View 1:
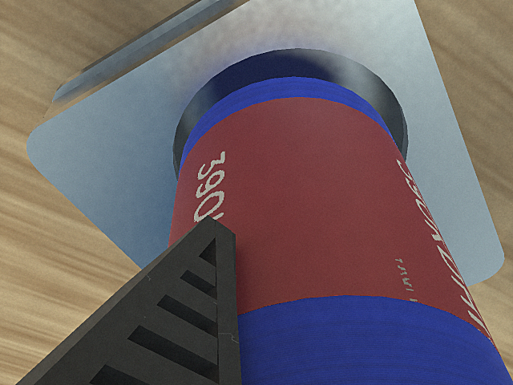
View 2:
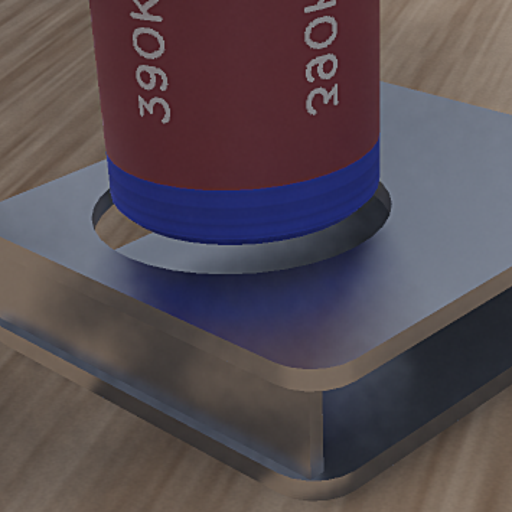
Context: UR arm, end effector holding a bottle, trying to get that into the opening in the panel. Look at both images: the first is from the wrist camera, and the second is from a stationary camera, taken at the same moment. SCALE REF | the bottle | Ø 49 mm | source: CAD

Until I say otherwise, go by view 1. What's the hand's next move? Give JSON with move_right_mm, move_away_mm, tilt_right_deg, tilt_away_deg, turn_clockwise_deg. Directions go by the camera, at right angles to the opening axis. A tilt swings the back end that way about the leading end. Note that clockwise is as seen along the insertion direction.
{"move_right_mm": 1.2, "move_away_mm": -0.4, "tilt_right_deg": 0, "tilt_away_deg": 0, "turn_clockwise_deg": 0}
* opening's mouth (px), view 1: (290, 161)
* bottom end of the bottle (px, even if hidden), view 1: (287, 171)
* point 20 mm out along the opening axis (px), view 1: (299, 216)
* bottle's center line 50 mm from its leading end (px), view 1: (315, 360)
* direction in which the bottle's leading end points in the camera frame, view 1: [-0.04, -0.61, 0.79]
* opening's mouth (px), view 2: (240, 205)
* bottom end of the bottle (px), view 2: (244, 190)
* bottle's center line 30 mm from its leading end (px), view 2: (236, 29)
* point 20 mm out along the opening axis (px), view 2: (235, 102)
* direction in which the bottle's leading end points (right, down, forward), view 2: [0.07, 0.85, 0.52]
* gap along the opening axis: 3.3 mm
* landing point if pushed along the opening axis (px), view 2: (245, 207)
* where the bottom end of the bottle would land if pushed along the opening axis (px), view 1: (285, 163)
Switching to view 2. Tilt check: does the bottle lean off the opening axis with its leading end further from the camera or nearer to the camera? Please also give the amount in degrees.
0°
